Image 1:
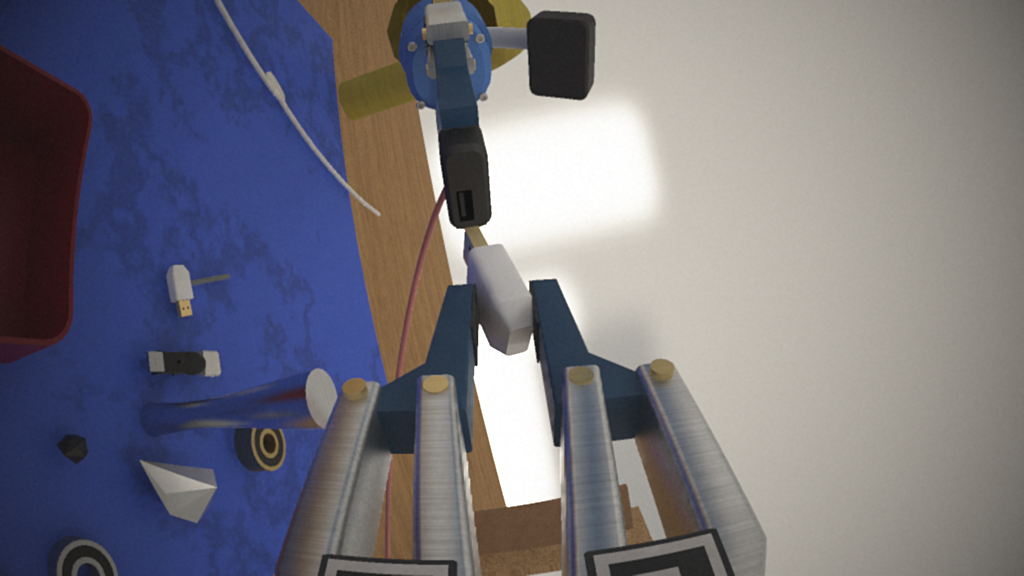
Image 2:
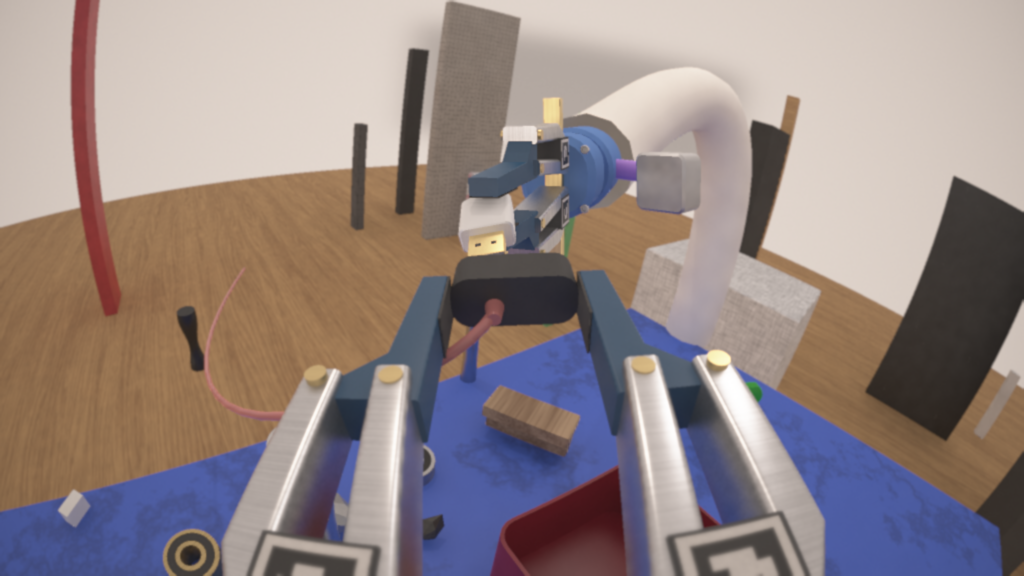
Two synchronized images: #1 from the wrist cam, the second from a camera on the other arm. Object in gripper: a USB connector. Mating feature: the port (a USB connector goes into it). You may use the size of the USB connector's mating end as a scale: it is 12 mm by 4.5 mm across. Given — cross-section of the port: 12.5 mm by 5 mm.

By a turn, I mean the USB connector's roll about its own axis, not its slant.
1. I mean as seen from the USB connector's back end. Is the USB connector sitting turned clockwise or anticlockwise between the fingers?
Clockwise
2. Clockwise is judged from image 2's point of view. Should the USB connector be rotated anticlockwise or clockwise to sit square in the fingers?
Clockwise
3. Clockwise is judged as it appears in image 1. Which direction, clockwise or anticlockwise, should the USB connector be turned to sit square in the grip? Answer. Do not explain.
Anticlockwise
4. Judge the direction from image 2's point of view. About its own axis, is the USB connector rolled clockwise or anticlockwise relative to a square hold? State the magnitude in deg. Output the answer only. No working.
Anticlockwise, 9°
